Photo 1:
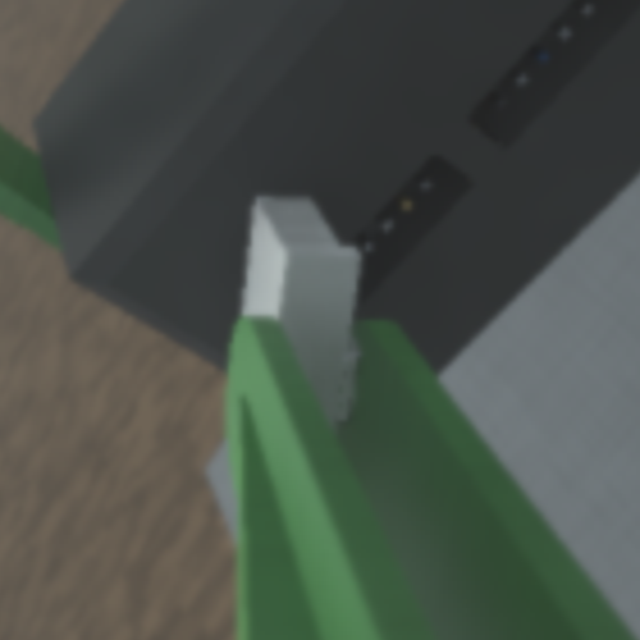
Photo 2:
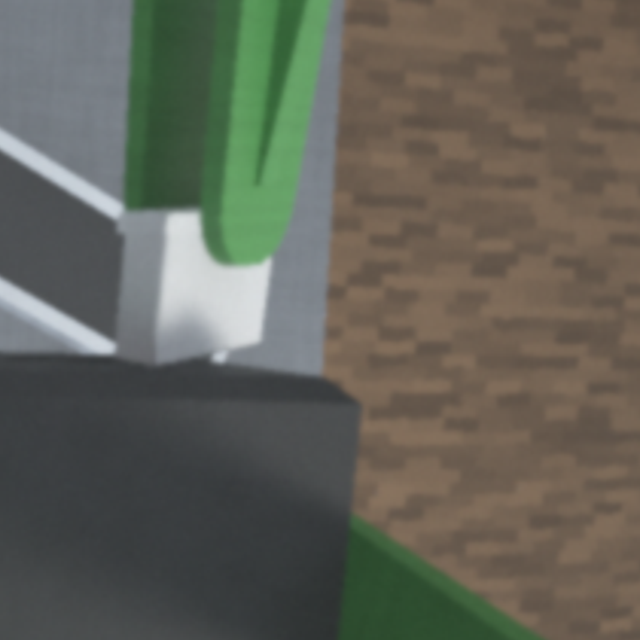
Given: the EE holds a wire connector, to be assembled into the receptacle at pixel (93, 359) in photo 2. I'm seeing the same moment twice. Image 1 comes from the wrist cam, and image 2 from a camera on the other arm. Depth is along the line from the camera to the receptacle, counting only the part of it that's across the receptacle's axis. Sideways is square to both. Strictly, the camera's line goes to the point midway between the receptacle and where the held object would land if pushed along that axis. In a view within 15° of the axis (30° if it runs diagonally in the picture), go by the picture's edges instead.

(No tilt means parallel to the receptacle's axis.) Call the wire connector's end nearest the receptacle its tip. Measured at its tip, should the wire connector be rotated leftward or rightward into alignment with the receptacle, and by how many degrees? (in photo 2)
Rightward, 2°

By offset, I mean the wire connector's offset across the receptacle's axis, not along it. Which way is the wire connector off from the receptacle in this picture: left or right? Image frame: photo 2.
right

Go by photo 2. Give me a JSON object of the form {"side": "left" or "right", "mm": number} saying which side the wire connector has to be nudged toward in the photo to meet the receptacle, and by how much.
{"side": "left", "mm": 10.1}

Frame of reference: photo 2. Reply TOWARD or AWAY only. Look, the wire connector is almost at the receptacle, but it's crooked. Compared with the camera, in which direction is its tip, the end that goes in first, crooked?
AWAY

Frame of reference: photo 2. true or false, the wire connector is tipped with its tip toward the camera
false

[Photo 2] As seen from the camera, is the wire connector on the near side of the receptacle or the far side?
near

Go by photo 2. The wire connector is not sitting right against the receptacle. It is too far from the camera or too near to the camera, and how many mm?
Too near to the camera, by 1.7 mm.
